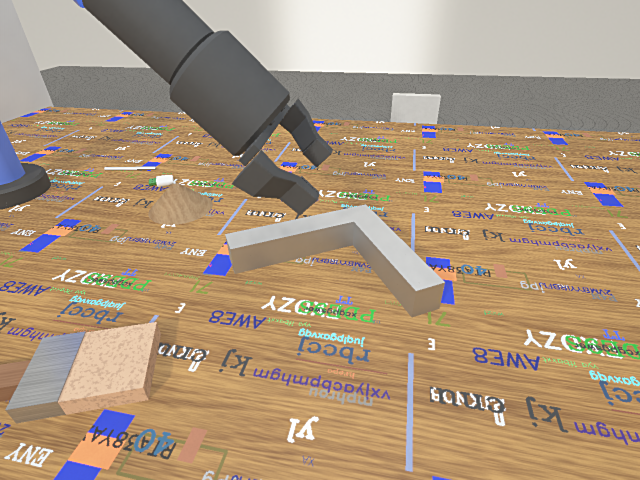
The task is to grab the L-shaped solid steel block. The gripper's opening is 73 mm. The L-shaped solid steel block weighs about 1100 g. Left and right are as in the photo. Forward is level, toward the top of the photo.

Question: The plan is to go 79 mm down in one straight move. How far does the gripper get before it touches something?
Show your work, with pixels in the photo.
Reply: Path of the gripper's tip: (318, 178) to (319, 257)
Height above the table: 72 mm to -7 mm
After 65 mm, a finger hits the table at (303, 285).
Answer: About 65 mm
